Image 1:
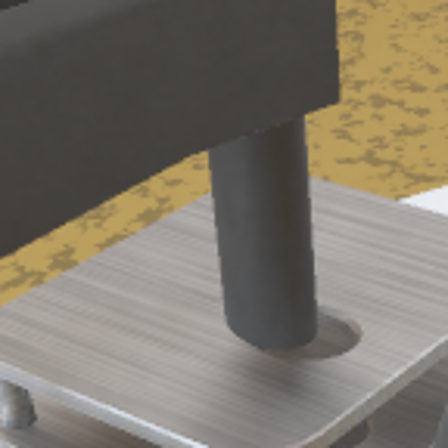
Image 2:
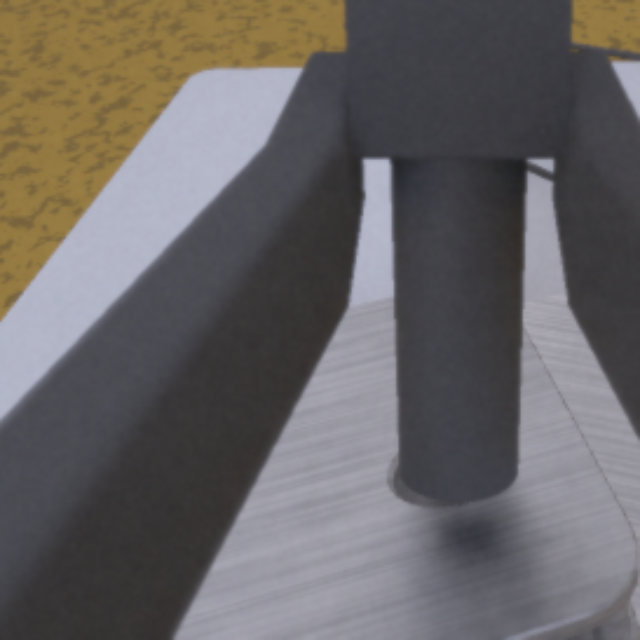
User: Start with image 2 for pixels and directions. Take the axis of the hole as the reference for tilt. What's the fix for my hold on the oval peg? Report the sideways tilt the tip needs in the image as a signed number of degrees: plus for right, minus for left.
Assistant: 5.4°
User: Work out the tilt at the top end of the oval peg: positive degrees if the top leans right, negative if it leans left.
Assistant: +5.4°
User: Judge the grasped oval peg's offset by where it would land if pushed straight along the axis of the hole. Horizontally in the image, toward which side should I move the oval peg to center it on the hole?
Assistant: The left.
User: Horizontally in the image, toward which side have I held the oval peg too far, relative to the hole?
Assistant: The right.
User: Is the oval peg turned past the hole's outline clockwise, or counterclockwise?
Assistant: clockwise
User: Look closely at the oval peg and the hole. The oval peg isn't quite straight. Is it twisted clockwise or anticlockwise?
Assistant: clockwise
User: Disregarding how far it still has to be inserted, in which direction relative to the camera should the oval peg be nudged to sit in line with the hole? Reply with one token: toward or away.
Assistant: away
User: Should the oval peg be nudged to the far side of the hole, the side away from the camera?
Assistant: Yes
